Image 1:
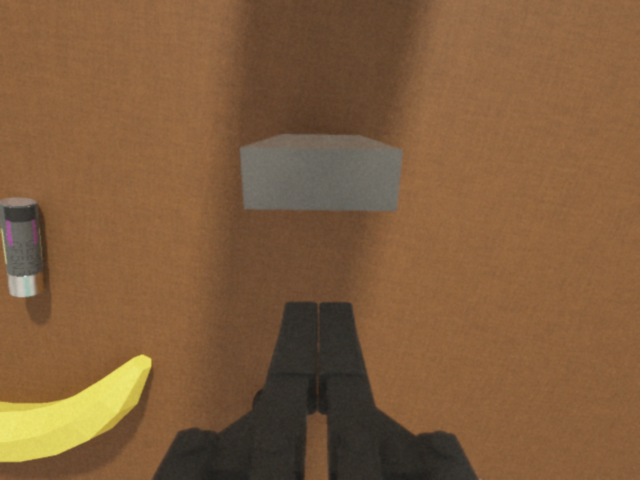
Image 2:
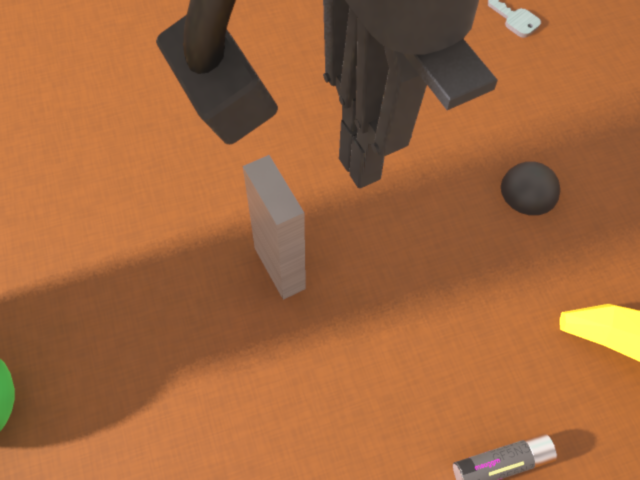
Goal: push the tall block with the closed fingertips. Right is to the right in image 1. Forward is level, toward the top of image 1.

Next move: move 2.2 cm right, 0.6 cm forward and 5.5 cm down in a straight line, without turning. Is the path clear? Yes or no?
Yes
